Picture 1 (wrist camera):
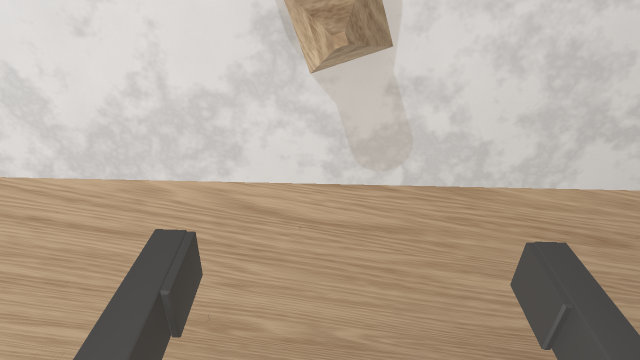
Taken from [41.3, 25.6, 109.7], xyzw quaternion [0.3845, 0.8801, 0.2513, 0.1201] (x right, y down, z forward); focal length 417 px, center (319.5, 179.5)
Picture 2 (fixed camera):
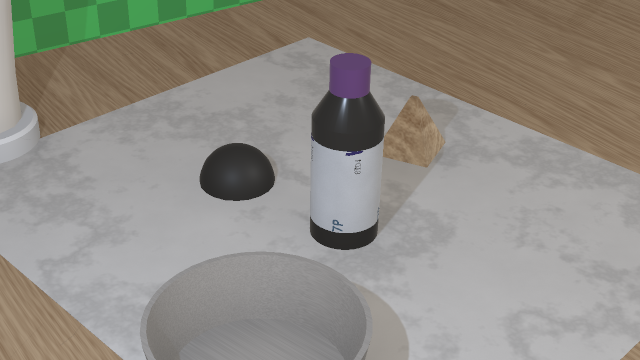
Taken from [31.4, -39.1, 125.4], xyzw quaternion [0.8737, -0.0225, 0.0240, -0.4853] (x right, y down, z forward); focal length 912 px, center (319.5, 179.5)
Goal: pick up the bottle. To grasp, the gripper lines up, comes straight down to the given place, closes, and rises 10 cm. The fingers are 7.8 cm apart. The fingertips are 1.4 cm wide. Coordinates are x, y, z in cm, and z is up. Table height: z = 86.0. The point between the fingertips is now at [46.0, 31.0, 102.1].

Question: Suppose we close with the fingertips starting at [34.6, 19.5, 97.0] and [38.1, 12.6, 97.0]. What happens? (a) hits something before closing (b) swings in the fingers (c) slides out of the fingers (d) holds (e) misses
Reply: c
